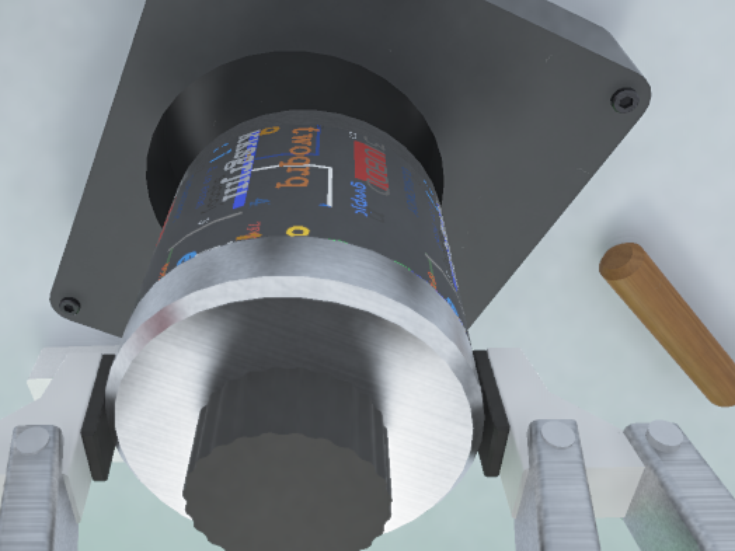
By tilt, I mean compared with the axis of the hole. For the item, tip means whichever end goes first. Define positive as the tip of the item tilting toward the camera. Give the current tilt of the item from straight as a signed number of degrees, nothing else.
-3
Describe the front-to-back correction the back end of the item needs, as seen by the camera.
Leaning away from the camera
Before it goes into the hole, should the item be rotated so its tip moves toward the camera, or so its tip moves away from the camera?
It should be rotated so its tip moves toward the camera.
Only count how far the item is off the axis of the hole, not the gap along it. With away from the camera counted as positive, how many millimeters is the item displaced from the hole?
7.8 mm
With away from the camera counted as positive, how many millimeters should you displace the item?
-7.8 mm
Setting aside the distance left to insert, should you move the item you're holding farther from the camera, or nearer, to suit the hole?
Nearer
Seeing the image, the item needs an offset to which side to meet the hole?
The left
